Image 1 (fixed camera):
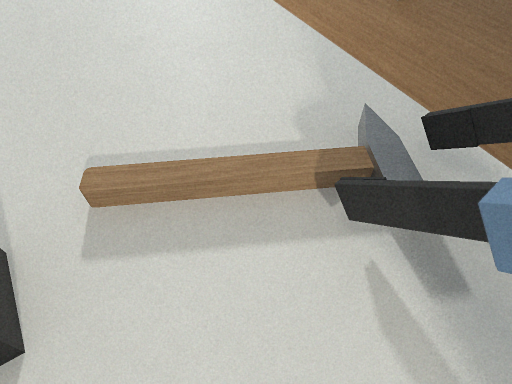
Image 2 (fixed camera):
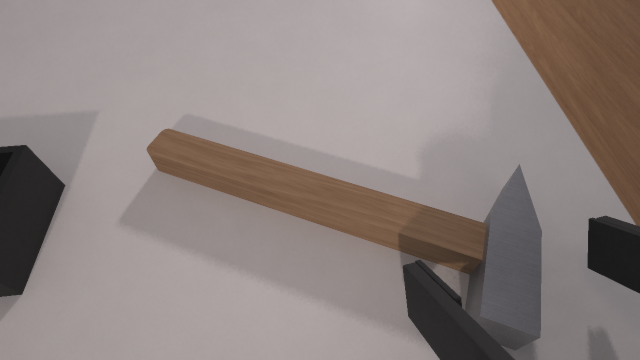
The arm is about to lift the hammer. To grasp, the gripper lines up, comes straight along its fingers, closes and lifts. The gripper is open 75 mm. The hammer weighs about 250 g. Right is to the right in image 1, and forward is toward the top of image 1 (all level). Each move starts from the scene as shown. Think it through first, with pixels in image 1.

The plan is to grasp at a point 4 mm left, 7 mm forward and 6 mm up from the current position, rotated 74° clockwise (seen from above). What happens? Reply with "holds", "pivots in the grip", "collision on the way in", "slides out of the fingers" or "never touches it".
Open fingertips: [325, 124] and [450, 171]
Their height above the table: 25 mm
Way in: clear.
The fingers overlap it by 7 mm from their tips.
They meet a corner or a slope.
That's too steep for friction to hold.
Answer: slides out of the fingers

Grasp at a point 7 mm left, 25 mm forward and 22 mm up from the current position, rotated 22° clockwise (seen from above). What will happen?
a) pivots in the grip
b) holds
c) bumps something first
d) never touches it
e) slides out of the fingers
Open fingertips: [320, 119] and [432, 93]
Their height above the table: 40 mm
Way in: clear.
Between the pads: nothing. They close 14 mm to the side of it.
Answer: d

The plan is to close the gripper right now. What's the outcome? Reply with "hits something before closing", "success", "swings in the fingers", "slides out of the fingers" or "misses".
Open fingertips: [349, 194] and [425, 134]
Their height above the table: 19 mm
Way in: clear.
The fingers overlap it by 17 mm from their tips.
Width at the pads: 35 mm
Once gripped, the pads press on it head-on.
Weight: about 250 g
Center of mass: [365, 165]
The pads can hold that.
Answer: success

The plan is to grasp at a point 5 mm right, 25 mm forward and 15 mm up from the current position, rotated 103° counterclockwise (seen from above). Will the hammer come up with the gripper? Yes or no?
Open fingertips: [339, 93] and [459, 139]
Their height above the table: 33 mm
Way in: clear.
Between the pads: nothing. They close 5 mm to the side of it.
Answer: No
